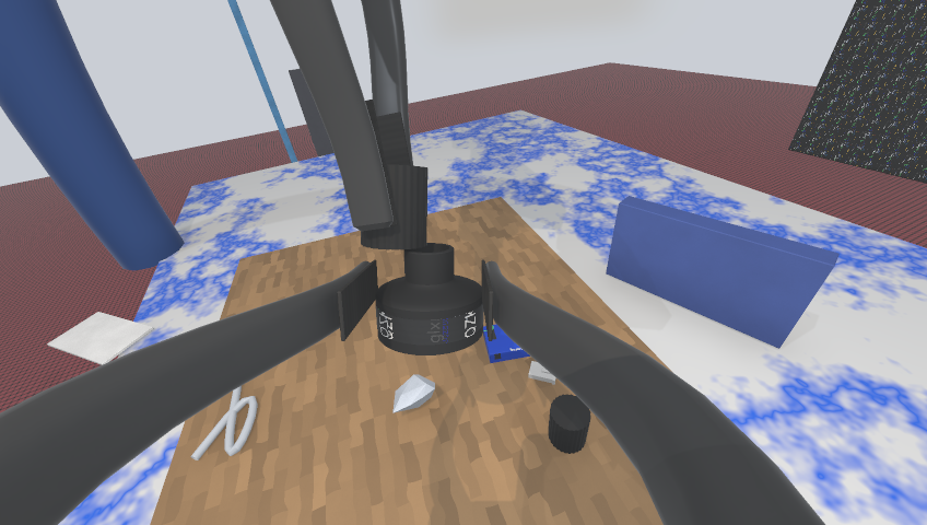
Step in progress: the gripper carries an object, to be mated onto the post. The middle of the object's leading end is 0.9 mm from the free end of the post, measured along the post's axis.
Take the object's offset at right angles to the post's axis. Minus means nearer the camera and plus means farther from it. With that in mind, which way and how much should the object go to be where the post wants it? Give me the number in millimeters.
-4.1 mm
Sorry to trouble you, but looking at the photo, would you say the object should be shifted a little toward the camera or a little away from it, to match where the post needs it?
toward
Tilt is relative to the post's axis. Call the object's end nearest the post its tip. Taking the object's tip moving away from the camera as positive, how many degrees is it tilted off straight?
-2.6°
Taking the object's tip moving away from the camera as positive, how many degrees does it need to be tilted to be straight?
2.6°
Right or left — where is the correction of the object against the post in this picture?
Right
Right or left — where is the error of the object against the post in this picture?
Left
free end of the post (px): (429, 247)
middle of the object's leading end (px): (394, 244)
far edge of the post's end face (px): (427, 242)
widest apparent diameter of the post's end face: 50 px
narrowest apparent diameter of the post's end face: 11 px
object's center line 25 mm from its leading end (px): (394, 176)
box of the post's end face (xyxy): [403, 242, 453, 253]
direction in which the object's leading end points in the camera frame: [-0.04, 0.98, 0.20]
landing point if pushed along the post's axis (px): (394, 246)
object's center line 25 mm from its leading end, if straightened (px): (391, 176)
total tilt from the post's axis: 3.6°
